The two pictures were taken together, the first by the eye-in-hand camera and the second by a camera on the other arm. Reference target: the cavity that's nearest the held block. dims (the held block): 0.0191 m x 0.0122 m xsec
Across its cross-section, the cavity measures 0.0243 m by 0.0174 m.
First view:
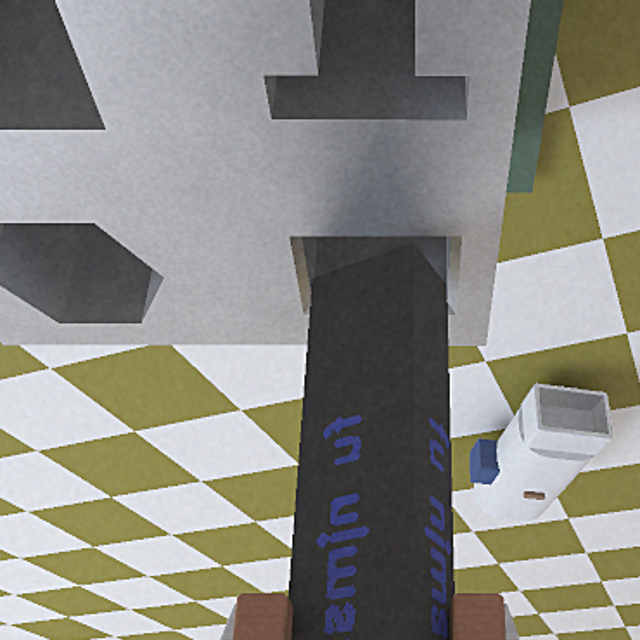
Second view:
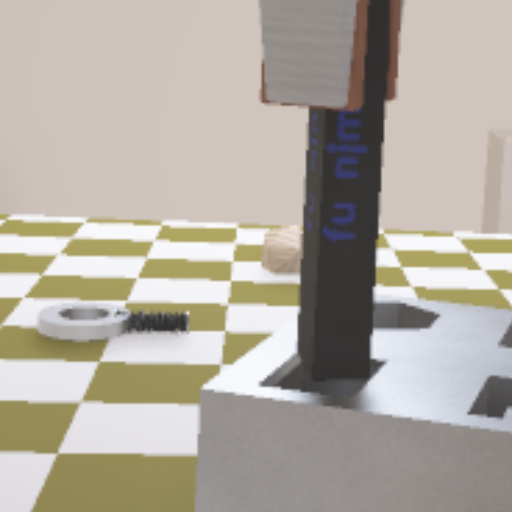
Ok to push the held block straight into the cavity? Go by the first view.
Not yet. Twist the held block 28° clockwise, as seen from its tail end. Then push it straight in.

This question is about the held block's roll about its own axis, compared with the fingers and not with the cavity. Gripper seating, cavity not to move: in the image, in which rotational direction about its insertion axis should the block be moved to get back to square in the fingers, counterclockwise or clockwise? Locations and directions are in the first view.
Clockwise

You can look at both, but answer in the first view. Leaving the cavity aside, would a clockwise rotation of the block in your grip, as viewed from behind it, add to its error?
No

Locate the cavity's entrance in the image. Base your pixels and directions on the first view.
(377, 277)

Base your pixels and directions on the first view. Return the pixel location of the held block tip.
(380, 279)

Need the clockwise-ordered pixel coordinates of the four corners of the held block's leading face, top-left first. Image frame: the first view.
(316, 277), (412, 242), (443, 282), (351, 313)

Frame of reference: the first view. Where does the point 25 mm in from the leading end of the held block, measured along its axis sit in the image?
(376, 407)

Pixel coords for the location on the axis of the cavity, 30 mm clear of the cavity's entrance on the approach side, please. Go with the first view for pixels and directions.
(373, 431)

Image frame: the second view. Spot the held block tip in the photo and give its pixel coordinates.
(331, 366)

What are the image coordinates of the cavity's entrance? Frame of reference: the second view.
(325, 372)

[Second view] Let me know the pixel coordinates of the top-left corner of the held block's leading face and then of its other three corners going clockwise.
(298, 354), (349, 353), (366, 379), (313, 380)

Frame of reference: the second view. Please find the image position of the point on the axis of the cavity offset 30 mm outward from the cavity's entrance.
(332, 234)

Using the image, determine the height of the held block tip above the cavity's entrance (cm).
0.17

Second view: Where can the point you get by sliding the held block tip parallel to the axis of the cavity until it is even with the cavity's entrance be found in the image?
(331, 374)

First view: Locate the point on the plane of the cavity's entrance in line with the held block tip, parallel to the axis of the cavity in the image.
(380, 271)

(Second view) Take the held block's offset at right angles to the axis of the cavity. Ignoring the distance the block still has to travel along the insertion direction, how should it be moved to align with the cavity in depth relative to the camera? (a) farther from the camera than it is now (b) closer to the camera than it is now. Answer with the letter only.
a
